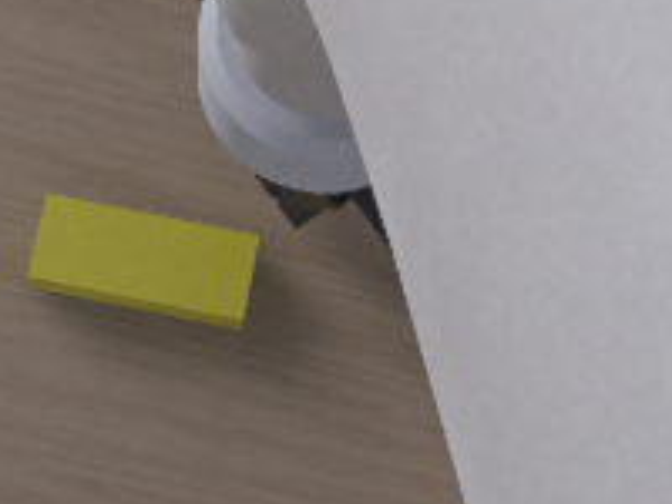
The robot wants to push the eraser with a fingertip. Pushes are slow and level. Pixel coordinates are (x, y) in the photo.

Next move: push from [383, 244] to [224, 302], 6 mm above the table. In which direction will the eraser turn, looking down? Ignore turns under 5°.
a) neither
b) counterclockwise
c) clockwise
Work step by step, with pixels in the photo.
In the photo, it goes mostly left.
The center of mass is at [144, 261].
The push's line passes below the center of mass.
Pushing left, below the center of mass, turns it clockwise.
Answer: c
